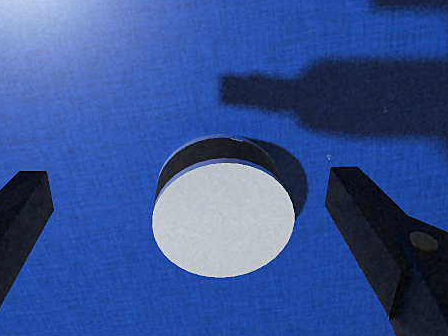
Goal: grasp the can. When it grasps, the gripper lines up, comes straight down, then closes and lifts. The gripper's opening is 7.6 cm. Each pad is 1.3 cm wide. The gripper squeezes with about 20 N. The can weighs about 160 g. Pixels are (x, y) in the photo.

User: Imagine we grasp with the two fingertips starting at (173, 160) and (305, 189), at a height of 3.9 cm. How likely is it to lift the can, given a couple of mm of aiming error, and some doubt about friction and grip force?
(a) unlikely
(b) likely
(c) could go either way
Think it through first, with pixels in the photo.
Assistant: Way in: clear.
Between the pads: nothing. They close 0.4 cm short of it.
Answer: a
